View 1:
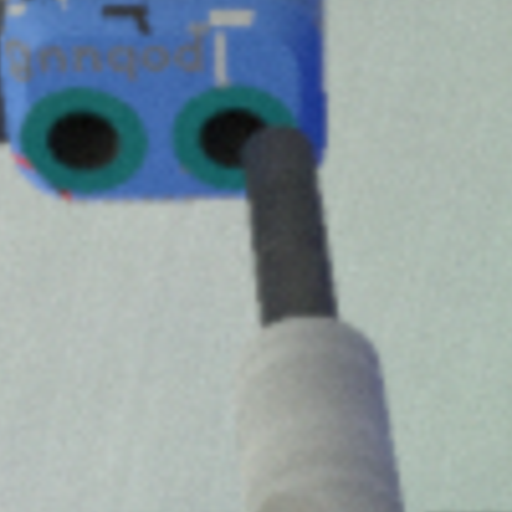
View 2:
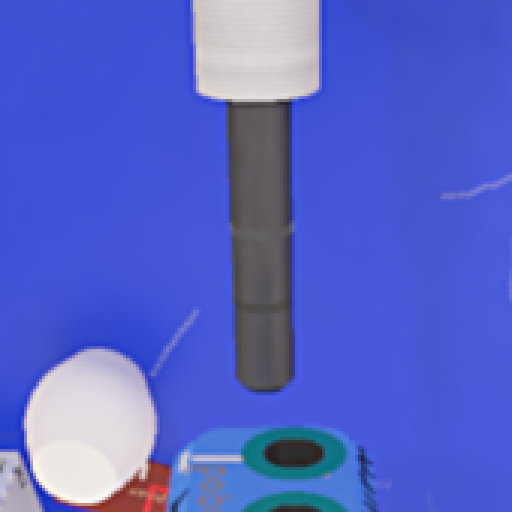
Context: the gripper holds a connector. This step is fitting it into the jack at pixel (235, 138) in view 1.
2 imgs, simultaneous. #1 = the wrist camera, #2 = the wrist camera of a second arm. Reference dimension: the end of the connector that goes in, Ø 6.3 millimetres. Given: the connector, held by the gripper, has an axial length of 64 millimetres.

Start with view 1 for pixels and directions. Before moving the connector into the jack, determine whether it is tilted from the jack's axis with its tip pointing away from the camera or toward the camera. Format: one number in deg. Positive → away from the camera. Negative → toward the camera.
0

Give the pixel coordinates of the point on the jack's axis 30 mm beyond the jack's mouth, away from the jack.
(227,356)

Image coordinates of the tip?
(278,149)

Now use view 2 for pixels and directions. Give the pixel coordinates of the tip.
(265,385)

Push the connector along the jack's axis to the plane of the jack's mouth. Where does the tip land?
(266,435)

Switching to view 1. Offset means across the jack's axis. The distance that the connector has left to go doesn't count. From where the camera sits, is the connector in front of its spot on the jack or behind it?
in front

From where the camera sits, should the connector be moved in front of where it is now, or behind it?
behind

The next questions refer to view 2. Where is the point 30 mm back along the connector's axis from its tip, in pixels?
(258,87)

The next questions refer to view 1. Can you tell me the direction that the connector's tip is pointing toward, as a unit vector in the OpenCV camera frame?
[-0.08, -0.67, 0.74]

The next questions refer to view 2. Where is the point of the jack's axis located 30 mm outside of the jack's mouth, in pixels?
(292,173)

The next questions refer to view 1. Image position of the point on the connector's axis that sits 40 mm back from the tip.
(317,462)

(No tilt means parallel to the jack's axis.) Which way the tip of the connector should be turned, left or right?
It should be turned to the right.

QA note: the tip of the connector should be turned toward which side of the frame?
Right

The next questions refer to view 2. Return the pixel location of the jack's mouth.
(294,453)

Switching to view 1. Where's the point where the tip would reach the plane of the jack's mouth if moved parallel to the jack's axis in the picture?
(278,109)

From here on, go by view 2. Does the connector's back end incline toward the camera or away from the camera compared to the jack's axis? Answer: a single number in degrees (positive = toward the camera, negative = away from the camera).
-5
